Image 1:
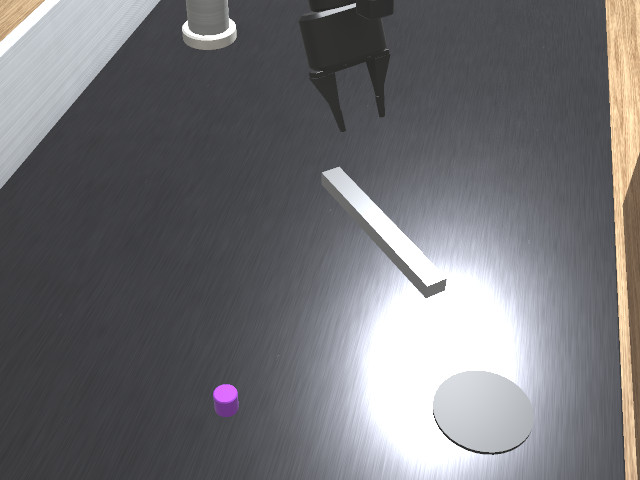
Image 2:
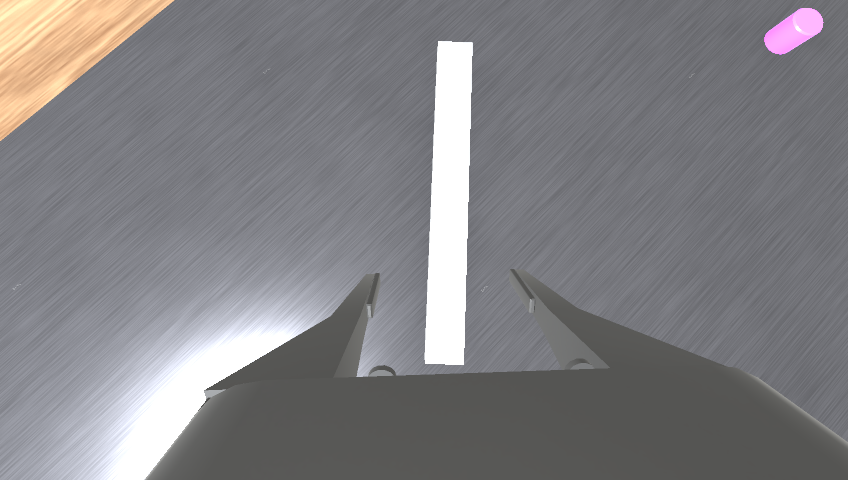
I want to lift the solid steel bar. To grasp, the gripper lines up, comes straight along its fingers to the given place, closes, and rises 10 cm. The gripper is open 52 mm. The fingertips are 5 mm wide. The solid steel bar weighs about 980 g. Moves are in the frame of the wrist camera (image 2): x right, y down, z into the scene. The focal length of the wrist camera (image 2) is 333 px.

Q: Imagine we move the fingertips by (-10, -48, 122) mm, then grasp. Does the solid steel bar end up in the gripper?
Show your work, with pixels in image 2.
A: Open fingertips: (388, 197) and (455, 195)
Their height above the table: 7 mm
Way in: a finger hits the solid steel bar at (460, 202).
Answer: No.
